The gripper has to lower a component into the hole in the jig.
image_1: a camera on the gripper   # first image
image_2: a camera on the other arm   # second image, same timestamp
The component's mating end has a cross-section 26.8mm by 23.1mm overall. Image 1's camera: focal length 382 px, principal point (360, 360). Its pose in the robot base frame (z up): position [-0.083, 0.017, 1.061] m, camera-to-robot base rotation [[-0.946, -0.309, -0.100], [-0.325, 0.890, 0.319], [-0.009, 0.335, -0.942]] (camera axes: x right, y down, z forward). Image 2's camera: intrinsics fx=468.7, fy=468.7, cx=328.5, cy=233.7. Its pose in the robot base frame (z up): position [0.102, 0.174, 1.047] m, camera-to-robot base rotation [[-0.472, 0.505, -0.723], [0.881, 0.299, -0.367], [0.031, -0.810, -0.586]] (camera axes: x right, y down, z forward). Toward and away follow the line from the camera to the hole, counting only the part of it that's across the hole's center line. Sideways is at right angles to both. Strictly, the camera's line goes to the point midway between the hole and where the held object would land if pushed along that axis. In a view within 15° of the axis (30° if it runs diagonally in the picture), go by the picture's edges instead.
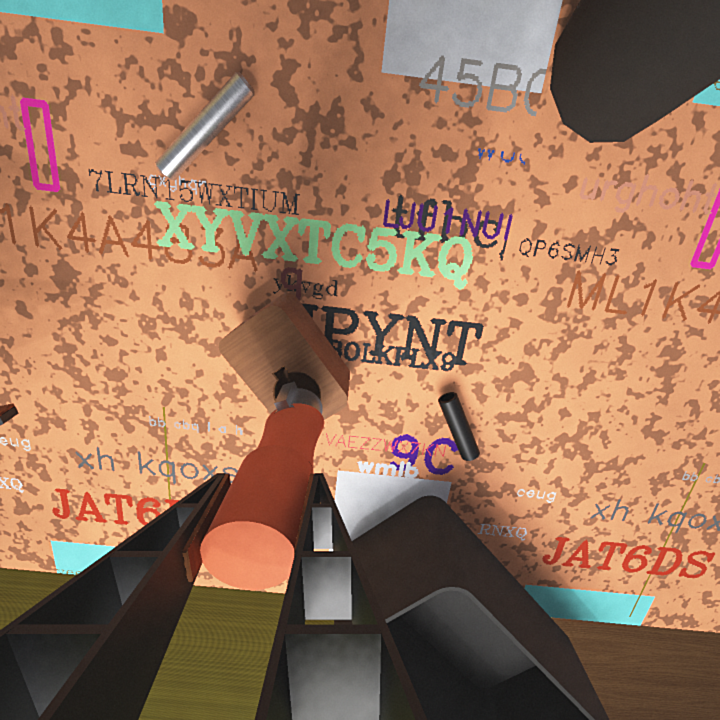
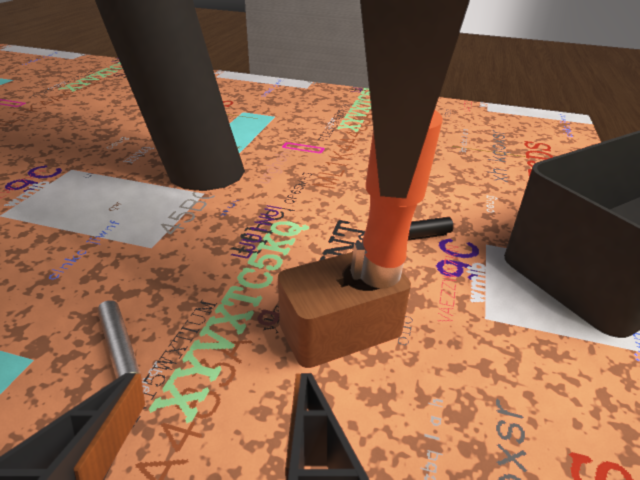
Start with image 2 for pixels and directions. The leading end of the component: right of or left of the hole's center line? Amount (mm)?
7 mm right

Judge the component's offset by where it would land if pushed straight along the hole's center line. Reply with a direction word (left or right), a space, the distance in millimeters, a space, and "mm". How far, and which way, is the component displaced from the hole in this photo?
right 7 mm

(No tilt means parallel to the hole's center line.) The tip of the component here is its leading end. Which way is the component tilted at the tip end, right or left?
Left

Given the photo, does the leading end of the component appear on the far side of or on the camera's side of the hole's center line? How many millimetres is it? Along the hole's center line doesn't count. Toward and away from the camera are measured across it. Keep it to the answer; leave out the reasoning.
2 mm to the far side

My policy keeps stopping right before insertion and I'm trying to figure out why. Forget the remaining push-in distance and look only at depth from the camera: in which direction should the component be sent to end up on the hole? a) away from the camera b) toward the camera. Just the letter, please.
b

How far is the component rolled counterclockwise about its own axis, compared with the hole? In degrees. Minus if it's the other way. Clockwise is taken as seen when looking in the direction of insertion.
-14

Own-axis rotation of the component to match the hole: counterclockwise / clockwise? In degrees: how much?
14 degrees counterclockwise

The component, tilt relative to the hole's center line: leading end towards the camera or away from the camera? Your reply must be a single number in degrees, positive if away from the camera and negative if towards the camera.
+1

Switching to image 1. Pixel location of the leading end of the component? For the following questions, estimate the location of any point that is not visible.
(300, 407)

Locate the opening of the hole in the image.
(296, 394)

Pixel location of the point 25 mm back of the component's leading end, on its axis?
(291, 434)

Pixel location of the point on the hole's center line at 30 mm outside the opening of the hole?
(285, 422)

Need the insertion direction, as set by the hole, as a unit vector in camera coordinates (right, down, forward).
[0.01, -0.33, 0.94]

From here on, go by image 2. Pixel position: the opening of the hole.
(365, 275)

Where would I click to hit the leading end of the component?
(379, 273)

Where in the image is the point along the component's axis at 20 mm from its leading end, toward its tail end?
(384, 245)

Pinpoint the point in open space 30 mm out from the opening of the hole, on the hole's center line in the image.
(369, 229)

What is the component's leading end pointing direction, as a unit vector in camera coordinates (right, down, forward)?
[-0.07, 0.79, 0.61]

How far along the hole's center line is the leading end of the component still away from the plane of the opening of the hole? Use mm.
1 mm

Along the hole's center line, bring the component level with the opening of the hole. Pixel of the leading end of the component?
(378, 274)

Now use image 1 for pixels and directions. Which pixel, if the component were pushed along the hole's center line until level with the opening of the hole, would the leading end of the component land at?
(301, 406)

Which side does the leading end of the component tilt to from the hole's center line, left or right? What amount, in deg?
0 degrees
